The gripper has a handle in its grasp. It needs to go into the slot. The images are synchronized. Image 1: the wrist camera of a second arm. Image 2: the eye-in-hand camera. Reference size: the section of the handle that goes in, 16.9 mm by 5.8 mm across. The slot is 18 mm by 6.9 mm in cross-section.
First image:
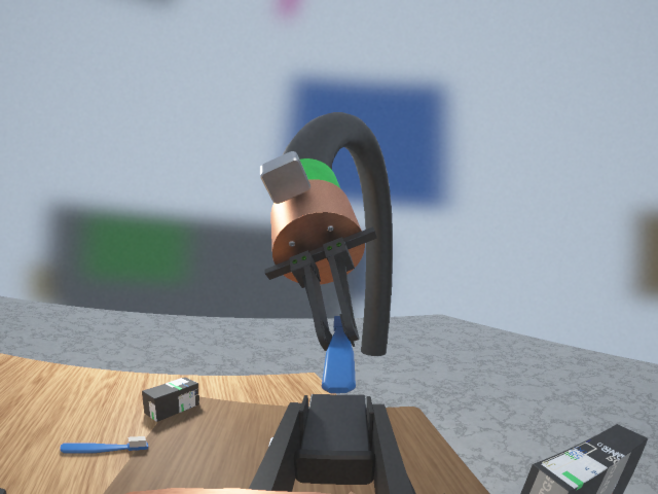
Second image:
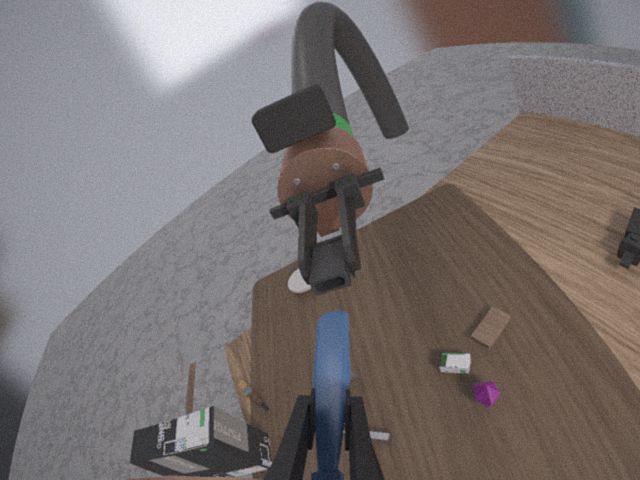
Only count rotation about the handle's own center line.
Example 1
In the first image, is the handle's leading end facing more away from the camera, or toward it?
toward

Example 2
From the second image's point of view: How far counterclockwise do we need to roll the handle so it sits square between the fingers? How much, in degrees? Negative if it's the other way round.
-20

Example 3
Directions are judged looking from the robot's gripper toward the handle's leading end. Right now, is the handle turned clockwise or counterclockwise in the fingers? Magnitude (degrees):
counterclockwise, 20°
